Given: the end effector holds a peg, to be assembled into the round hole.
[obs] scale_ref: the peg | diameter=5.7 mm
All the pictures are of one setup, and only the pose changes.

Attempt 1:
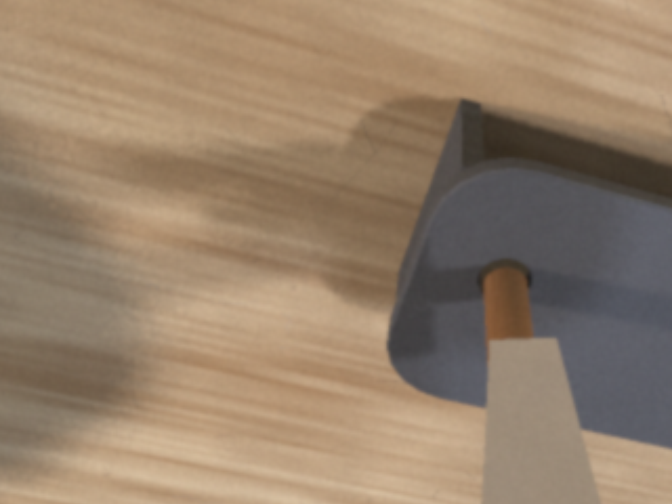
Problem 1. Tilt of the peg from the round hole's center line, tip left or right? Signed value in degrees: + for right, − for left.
0.0
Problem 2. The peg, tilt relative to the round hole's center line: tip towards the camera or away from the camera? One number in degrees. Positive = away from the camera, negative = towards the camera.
0.0
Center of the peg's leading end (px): [505, 283]
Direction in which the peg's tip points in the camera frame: [-0.03, -0.50, 0.86]

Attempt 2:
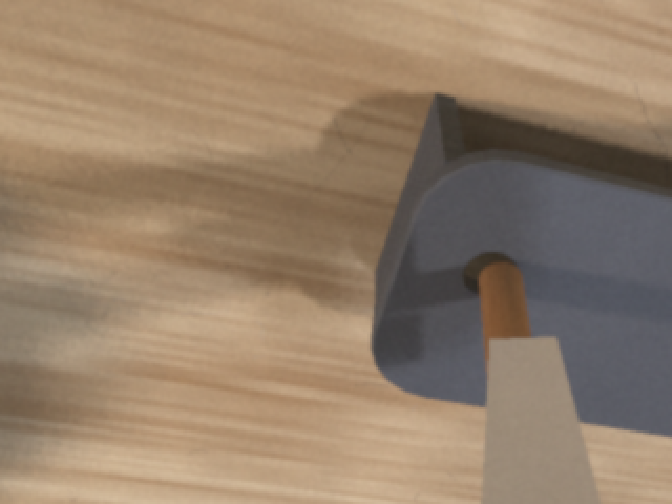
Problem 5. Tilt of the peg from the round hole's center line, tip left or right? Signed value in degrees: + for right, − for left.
3.1
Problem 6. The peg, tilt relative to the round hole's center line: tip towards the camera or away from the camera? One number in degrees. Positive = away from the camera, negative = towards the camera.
-1.6
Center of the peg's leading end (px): [500, 277]
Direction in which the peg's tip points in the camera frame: [-0.06, -0.53, 0.85]

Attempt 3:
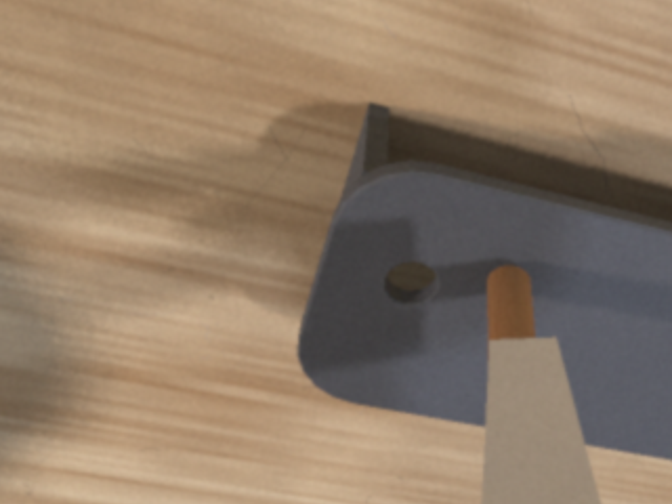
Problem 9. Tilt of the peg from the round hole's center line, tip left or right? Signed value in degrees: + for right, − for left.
3.9
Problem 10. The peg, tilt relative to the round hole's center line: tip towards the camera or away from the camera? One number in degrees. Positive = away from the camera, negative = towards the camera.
-0.6
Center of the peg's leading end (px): [508, 280]
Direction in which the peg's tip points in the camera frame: [-0.01, -0.51, 0.86]

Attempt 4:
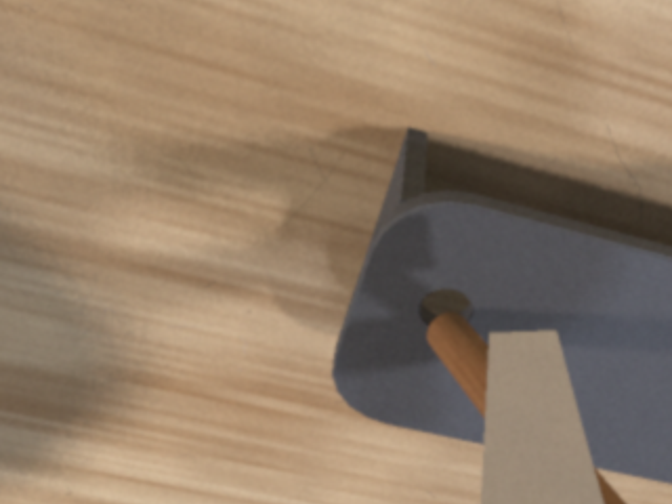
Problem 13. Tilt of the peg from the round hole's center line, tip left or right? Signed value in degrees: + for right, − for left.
-21.1
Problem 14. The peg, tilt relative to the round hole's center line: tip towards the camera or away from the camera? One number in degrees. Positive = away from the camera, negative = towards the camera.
14.3
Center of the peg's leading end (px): [446, 330]
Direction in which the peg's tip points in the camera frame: [-0.39, -0.26, 0.88]

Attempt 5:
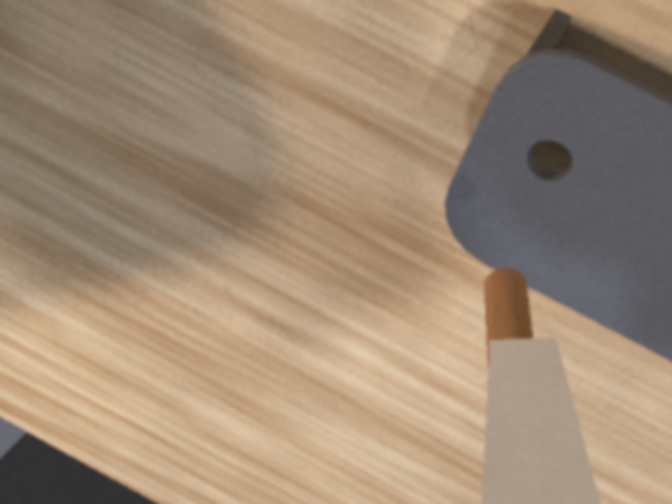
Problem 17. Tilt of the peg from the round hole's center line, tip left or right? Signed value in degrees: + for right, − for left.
-17.4
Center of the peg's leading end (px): [505, 283]
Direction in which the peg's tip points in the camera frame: [-0.03, -0.50, 0.86]

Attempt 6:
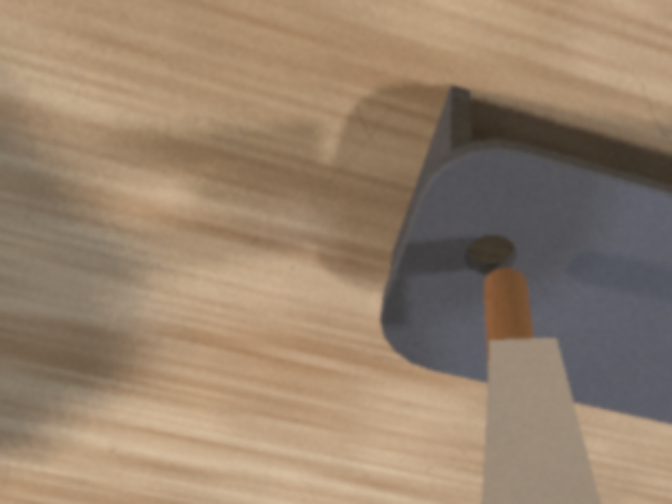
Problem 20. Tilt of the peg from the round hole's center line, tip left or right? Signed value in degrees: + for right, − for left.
0.0
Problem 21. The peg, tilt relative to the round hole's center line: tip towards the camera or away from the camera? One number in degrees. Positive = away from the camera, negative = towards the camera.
0.1
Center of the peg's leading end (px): [505, 283]
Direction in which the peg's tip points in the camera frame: [-0.03, -0.50, 0.86]

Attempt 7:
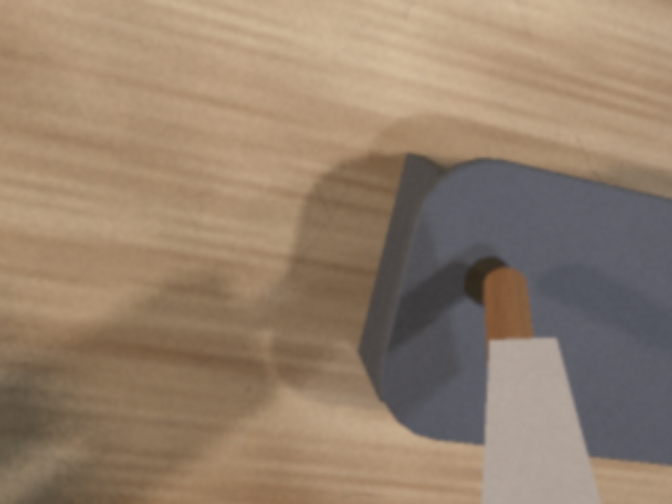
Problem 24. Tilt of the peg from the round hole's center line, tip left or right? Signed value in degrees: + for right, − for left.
14.6
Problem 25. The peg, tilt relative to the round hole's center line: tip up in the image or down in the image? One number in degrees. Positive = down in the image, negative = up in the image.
-22.0
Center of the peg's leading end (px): [505, 283]
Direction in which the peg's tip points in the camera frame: [-0.03, -0.50, 0.86]

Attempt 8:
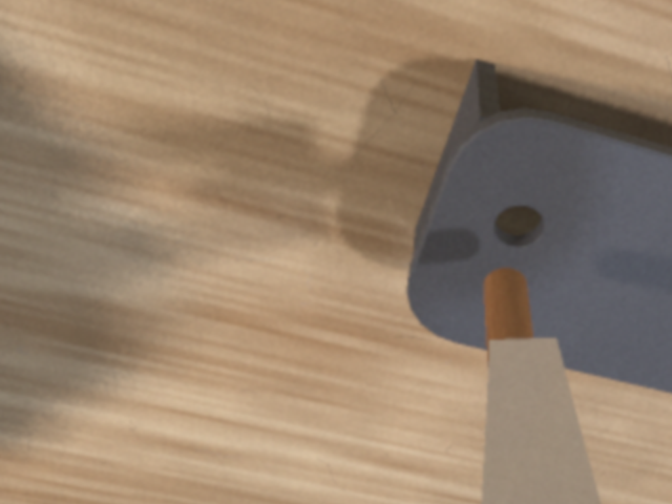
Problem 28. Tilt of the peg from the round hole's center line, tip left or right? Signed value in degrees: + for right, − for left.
0.0
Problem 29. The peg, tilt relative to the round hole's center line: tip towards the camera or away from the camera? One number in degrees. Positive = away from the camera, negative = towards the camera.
0.0
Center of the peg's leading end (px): [505, 283]
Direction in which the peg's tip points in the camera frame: [-0.03, -0.50, 0.86]
